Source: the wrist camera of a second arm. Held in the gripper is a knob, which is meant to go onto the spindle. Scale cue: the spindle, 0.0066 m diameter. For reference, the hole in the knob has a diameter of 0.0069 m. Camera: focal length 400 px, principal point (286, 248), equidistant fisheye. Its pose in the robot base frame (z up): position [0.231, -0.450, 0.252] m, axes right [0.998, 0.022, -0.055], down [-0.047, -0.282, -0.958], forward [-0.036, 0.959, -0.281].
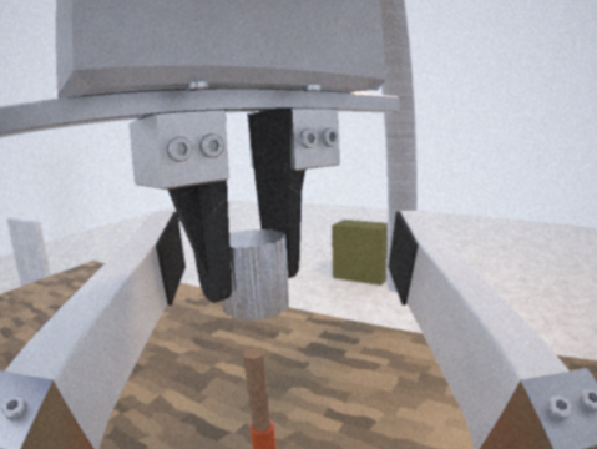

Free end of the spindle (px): (253, 353)
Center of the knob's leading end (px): (255, 305)

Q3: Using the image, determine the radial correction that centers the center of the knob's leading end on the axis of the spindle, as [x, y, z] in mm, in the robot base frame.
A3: [-2.5, 1.3, 0.0]
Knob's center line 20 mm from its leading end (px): (250, 239)

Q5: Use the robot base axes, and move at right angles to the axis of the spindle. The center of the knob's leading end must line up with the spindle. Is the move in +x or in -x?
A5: -x
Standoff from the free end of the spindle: 17.2 mm
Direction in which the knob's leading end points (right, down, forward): [0.06, 0.96, 0.28]

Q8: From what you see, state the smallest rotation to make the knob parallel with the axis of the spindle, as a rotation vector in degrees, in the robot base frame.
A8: [0, 0, 0]

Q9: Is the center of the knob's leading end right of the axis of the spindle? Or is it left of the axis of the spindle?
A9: Right

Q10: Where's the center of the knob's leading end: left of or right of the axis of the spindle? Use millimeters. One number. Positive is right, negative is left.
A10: 2.3

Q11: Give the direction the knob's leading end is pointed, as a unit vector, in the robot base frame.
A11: [0.00, 0.00, -1.00]
